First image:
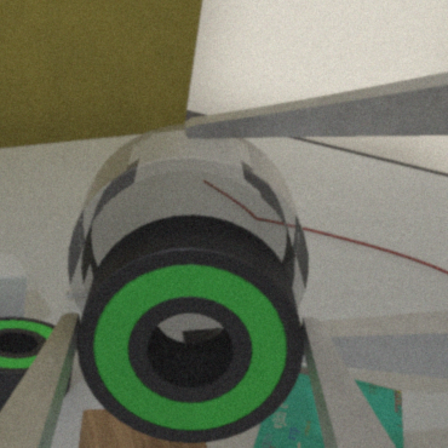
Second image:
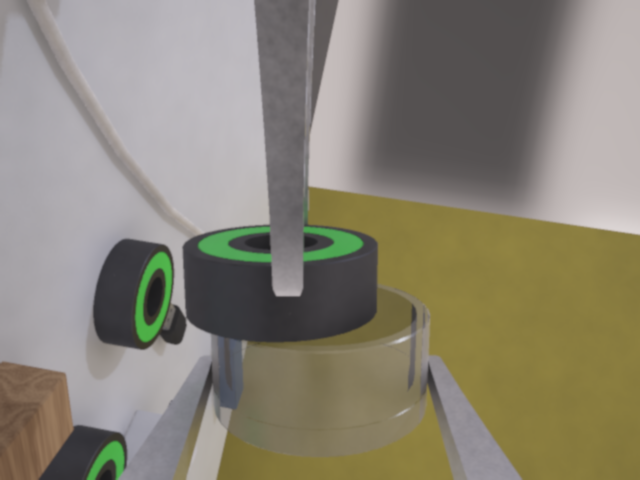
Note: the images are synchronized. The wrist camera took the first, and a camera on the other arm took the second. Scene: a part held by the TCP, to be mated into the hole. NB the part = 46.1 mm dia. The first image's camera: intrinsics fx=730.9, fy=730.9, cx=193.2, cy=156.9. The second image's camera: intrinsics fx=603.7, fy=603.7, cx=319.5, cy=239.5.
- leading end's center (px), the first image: x=191, y=309
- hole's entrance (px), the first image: x=188, y=270
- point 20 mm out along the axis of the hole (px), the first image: x=186, y=319
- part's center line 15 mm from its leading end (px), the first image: x=190, y=347
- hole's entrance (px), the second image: x=319, y=308
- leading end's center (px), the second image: x=282, y=306
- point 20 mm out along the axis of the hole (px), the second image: x=319, y=228
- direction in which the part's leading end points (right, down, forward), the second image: [0.00, 0.98, 0.21]
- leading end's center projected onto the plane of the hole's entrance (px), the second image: x=282, y=309
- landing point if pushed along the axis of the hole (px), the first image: x=191, y=307
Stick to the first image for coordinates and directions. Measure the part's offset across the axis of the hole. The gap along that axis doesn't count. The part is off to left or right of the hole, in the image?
Right
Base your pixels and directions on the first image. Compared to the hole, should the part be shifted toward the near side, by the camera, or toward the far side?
Toward the near side, 9 mm.
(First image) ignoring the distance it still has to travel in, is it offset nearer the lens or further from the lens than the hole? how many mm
further from the lens, 9 mm
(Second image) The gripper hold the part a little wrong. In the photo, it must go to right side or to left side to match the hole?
Right side
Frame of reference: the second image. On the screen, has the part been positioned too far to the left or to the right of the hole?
It has been positioned too far to the left.
